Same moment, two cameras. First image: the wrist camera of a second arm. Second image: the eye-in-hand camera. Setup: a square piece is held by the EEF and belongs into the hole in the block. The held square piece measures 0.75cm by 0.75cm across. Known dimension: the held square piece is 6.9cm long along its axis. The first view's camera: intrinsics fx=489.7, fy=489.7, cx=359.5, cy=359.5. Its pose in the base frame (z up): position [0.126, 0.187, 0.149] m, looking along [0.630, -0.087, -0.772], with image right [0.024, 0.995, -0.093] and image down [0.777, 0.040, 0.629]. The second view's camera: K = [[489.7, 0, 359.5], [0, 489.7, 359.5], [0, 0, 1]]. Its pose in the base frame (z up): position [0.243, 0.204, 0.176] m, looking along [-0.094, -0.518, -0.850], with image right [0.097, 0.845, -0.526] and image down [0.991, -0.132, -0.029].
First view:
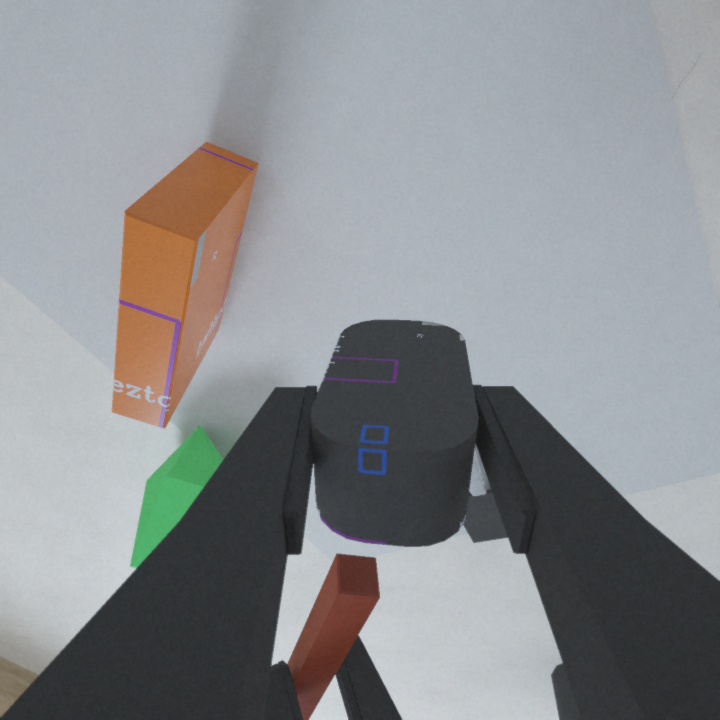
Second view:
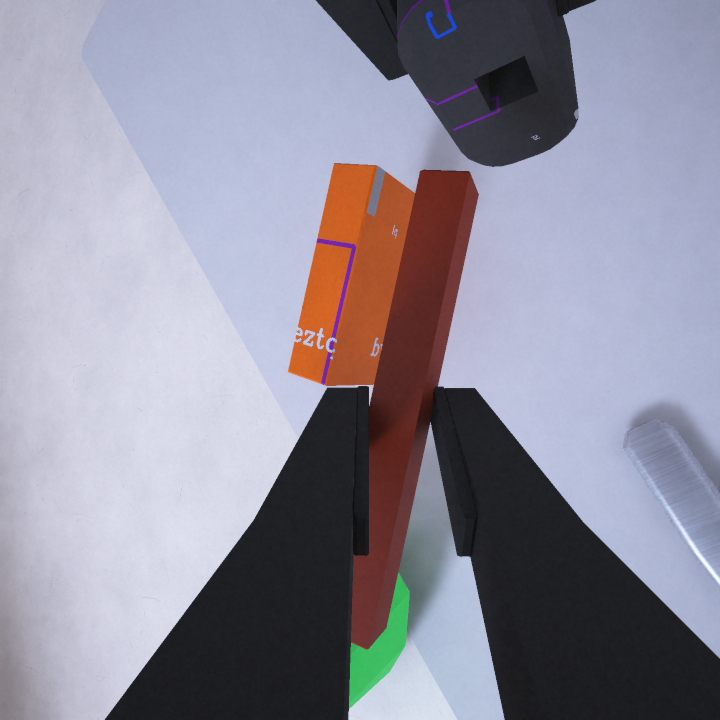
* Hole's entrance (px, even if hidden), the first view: (408, 467)
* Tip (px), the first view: (358, 573)
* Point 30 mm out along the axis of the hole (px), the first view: (402, 589)
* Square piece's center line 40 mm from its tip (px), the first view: (307, 673)
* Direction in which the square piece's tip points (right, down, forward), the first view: [0.28, -0.79, -0.55]
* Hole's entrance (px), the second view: (506, 85)
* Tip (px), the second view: (450, 180)
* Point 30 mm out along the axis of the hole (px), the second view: (519, 249)
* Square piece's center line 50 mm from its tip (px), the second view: (381, 503)
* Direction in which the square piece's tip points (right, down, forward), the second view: [0.21, -0.98, 0.02]
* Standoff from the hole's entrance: 19.0 mm
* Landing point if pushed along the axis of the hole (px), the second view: (446, 79)
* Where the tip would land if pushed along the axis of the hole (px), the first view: (357, 489)
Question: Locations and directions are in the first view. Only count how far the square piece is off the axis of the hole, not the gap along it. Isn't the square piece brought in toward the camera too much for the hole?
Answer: Yes
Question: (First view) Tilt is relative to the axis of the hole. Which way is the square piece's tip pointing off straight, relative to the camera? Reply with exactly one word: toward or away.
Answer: toward
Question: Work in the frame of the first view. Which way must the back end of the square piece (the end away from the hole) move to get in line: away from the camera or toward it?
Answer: Toward it
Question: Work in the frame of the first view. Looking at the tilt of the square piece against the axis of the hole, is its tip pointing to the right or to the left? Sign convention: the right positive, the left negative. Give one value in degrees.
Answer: 17.1
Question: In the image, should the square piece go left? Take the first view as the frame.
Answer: No
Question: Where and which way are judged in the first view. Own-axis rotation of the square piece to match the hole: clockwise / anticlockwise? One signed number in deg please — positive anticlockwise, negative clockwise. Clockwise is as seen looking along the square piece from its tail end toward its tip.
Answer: 12.1
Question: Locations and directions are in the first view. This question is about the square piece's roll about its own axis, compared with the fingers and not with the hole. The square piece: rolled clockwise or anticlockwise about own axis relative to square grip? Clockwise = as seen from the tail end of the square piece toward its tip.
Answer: Anticlockwise
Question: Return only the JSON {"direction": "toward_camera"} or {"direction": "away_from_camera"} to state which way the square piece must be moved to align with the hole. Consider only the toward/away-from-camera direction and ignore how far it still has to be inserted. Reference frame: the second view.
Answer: {"direction": "away_from_camera"}
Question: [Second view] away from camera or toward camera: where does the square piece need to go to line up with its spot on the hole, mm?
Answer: away from camera, 3.6 mm
